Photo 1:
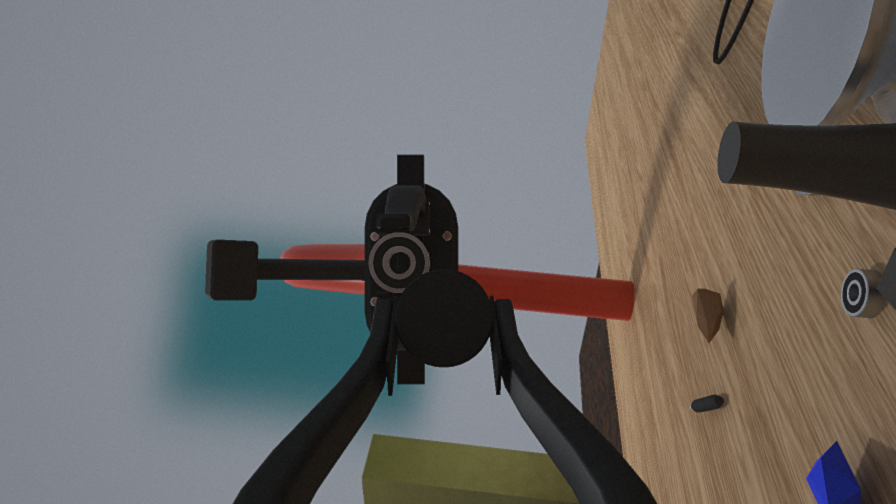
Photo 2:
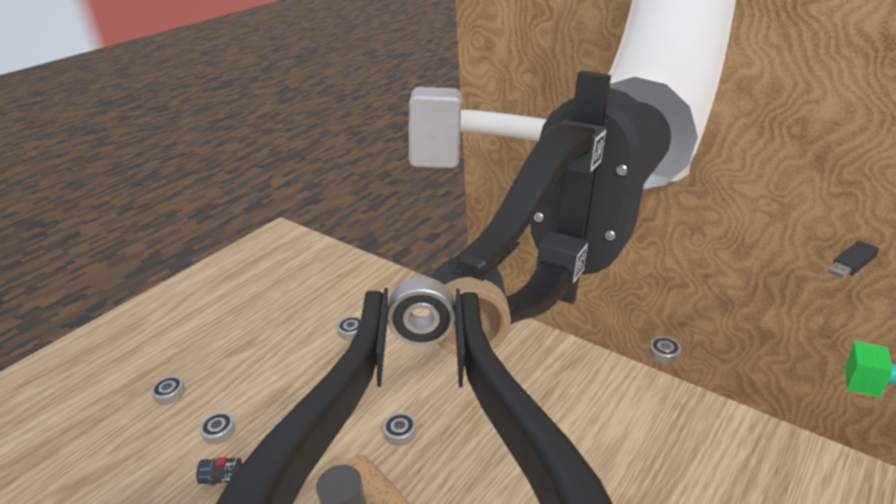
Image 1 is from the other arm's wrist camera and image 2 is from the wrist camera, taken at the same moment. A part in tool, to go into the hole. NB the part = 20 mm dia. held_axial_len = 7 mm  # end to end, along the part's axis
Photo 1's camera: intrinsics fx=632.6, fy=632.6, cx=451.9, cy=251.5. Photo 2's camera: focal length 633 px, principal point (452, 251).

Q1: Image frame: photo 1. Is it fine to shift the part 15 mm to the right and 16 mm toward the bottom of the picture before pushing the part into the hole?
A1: Yes. It's already straight, so go ahead.
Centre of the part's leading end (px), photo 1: (399, 262)
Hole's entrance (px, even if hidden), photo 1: (443, 313)
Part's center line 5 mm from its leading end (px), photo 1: (400, 263)
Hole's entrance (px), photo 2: (470, 324)
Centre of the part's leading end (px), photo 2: (421, 305)
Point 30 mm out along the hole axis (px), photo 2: (476, 385)
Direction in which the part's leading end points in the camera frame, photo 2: [-0.03, -0.48, 0.88]
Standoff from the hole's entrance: 11 mm
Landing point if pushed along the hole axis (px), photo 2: (422, 285)
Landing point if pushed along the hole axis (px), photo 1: (396, 261)
